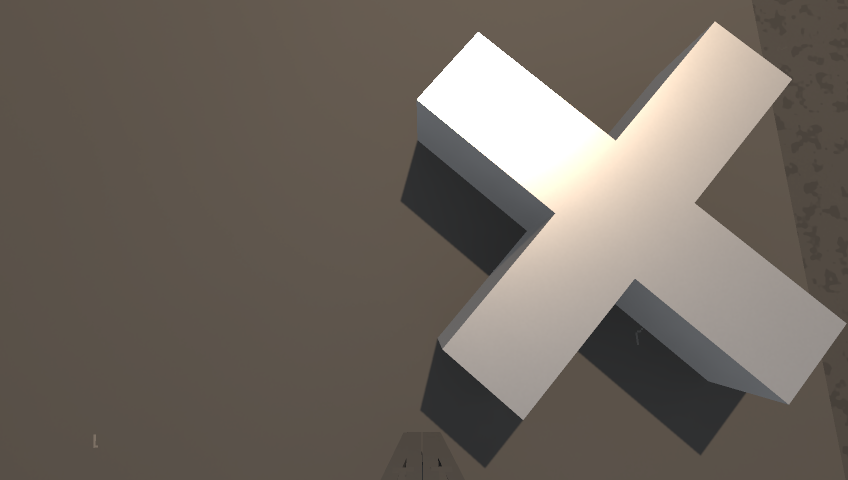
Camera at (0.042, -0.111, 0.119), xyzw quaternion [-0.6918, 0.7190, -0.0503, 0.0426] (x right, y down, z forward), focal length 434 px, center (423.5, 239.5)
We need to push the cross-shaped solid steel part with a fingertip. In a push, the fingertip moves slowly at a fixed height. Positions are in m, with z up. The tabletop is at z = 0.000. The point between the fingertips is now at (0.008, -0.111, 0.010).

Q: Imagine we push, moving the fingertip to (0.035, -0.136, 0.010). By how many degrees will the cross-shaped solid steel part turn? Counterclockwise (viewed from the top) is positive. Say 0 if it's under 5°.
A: 0
